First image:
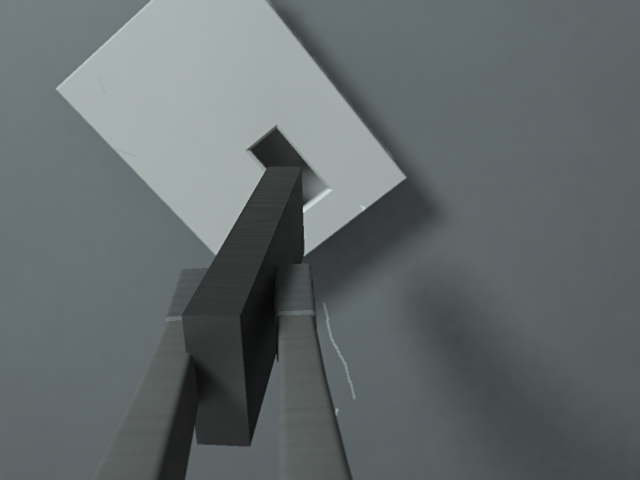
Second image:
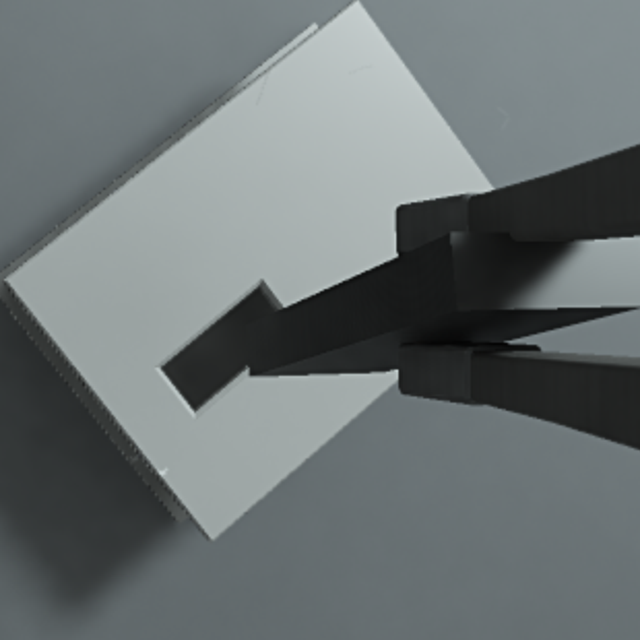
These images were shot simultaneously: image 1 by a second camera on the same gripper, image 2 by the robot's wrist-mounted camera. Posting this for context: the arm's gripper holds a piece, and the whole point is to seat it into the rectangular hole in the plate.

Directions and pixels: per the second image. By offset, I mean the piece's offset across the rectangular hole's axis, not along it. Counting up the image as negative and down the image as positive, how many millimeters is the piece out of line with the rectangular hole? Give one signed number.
-1 mm
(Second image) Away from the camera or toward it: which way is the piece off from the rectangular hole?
away
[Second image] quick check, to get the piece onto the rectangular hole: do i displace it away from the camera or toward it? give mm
toward the camera, 1 mm
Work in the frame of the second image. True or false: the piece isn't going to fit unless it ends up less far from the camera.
True
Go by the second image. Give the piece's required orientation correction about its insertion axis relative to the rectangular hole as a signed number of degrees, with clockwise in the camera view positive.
-37°
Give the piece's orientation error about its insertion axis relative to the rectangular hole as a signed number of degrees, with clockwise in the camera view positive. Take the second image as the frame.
37°
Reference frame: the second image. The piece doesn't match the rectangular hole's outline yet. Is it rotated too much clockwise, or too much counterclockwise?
It's rotated too much clockwise.
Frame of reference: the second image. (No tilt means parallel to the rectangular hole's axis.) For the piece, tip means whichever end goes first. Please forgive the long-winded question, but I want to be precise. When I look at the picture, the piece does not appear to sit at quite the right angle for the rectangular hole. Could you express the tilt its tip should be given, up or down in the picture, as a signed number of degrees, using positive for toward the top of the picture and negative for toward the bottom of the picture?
+8°
